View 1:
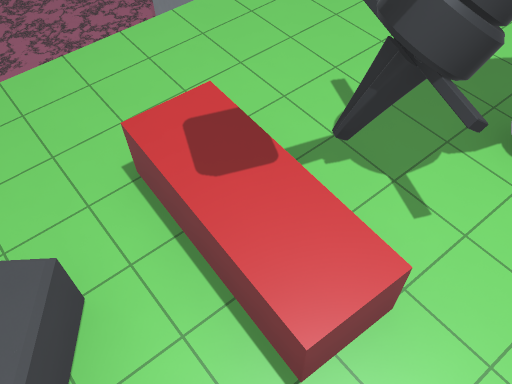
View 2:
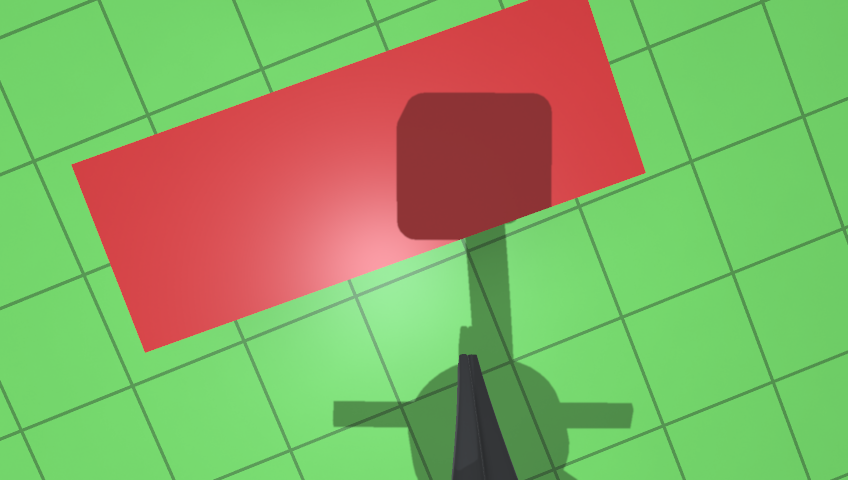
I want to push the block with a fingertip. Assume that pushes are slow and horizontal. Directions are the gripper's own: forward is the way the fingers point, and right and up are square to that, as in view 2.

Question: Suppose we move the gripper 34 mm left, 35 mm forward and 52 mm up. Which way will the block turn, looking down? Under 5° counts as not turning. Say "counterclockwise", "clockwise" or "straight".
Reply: straight
